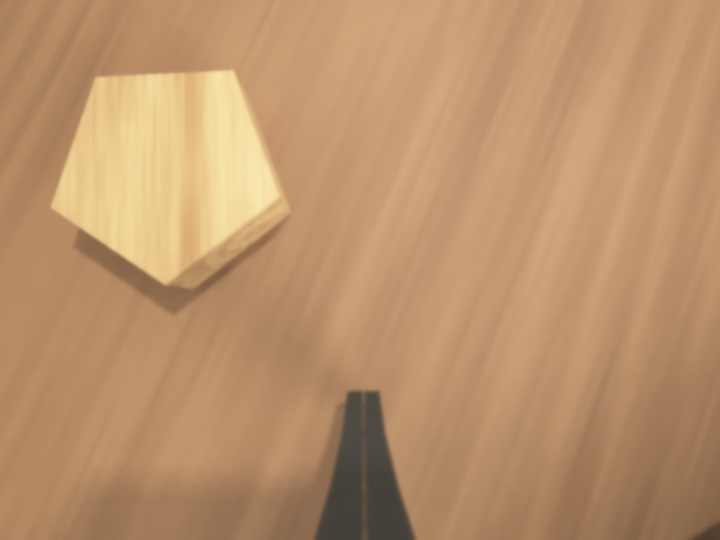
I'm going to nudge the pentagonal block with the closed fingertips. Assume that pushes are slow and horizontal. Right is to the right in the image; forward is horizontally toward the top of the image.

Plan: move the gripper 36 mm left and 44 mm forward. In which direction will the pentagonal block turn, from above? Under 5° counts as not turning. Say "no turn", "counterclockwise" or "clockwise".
no turn
